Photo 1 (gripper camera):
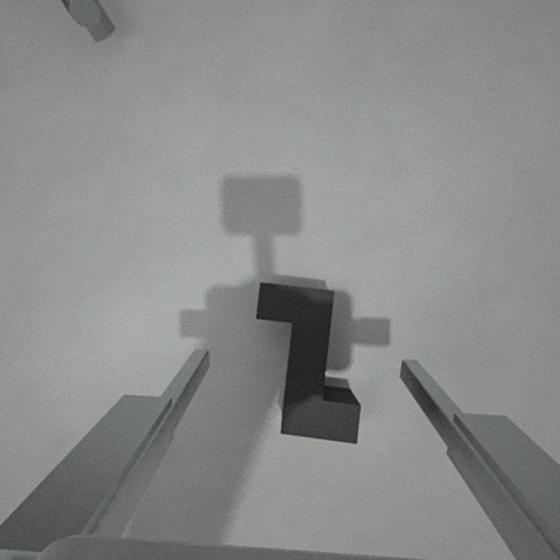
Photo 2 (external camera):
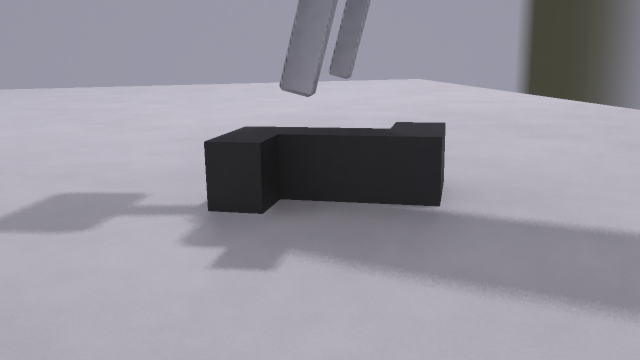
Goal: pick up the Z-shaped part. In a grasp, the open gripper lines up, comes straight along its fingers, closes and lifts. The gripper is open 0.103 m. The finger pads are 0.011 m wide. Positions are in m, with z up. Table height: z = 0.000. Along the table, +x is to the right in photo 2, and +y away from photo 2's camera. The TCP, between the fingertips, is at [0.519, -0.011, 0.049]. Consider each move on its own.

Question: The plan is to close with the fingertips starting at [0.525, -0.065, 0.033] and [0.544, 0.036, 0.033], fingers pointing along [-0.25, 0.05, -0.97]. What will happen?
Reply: The fingers miss it, and close on air.

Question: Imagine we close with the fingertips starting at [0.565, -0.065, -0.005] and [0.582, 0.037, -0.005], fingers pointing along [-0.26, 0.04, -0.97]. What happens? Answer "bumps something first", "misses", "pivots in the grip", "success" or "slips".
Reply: bumps something first

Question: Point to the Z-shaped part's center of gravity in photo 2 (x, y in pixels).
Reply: [335, 163]

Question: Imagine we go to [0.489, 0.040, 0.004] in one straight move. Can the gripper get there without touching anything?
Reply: No
